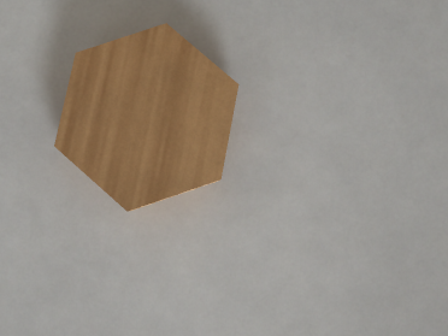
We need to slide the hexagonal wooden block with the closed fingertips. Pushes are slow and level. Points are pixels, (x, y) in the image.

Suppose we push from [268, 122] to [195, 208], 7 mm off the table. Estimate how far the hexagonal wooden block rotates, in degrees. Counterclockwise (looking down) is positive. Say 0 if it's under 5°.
-24
